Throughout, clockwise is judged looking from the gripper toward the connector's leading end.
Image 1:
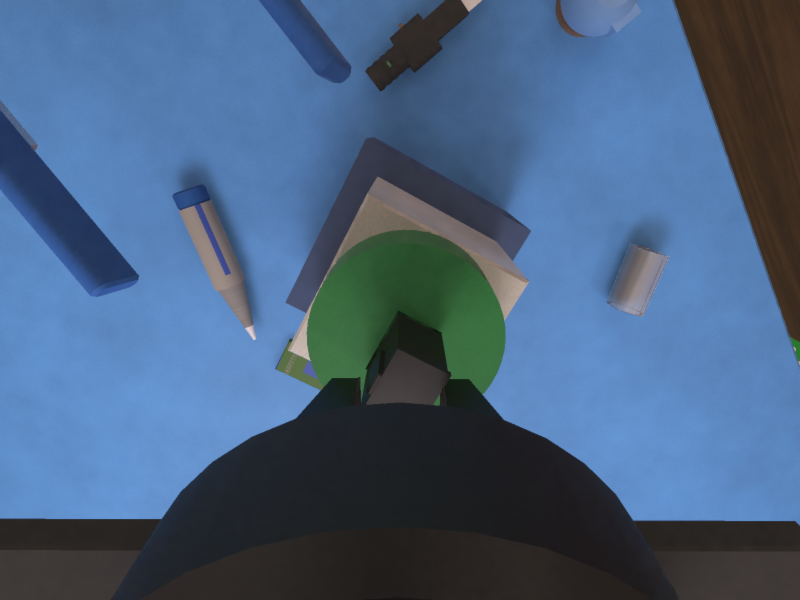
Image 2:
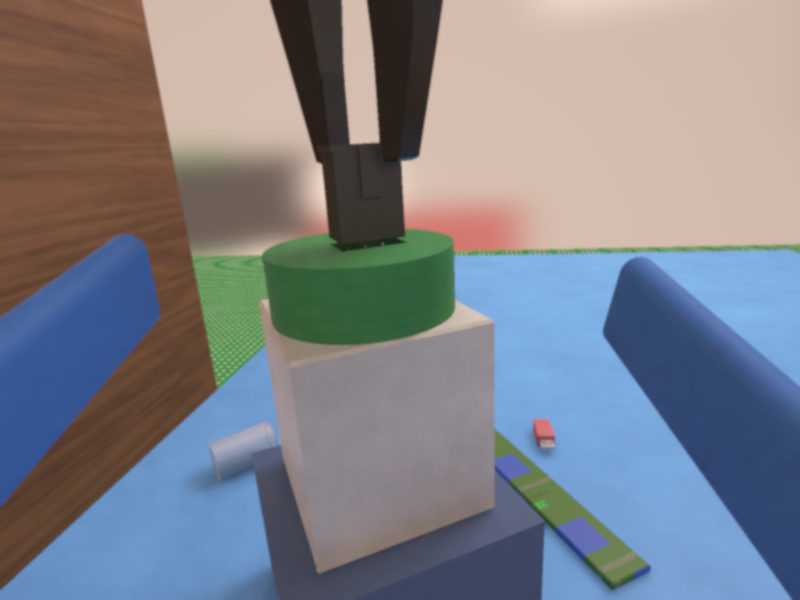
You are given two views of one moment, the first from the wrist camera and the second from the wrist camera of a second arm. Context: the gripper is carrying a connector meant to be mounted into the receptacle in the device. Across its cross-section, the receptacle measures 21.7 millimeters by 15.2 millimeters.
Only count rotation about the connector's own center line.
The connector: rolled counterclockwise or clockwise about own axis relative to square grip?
clockwise
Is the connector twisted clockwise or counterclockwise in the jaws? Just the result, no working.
clockwise
